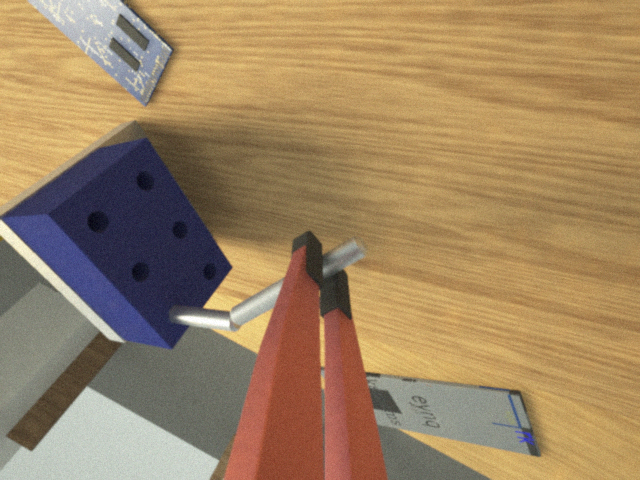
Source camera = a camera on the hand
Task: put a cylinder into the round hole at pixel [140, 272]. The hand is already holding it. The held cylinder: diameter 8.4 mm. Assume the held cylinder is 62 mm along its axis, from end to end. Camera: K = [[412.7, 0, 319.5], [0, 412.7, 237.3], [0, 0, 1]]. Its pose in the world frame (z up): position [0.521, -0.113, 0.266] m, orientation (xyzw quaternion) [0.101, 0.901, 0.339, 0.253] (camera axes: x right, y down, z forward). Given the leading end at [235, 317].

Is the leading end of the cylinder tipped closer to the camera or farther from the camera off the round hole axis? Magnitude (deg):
Closer, 4.8 degrees
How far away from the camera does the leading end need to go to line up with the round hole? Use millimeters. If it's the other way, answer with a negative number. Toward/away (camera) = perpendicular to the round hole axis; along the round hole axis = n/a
-17
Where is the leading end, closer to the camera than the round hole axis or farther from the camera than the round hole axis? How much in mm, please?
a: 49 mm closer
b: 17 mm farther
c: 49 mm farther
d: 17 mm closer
b
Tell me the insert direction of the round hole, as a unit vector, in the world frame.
[1.00, 0.00, 0.00]
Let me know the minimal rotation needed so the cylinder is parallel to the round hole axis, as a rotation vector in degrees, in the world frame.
[0, 27, -15]
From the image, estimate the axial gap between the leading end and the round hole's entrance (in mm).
42 mm
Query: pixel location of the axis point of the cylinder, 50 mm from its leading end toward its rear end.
[336, 259]
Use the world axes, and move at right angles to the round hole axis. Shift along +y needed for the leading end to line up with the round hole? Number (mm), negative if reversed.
-22
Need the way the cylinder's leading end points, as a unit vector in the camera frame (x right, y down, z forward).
[-0.82, 0.49, 0.31]
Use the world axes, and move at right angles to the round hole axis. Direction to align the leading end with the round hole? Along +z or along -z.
-z
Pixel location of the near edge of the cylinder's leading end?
[230, 317]
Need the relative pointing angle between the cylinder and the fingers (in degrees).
90.0 degrees
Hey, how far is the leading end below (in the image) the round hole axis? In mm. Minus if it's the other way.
15
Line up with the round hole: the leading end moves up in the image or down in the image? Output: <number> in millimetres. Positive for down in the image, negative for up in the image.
-15
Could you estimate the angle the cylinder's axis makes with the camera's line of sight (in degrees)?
56.7 degrees
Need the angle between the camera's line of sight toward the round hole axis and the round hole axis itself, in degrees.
35.1 degrees
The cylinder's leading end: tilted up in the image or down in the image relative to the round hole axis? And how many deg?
Down, 30.2 degrees
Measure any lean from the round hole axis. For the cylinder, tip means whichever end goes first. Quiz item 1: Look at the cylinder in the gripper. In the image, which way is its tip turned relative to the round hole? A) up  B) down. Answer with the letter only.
B
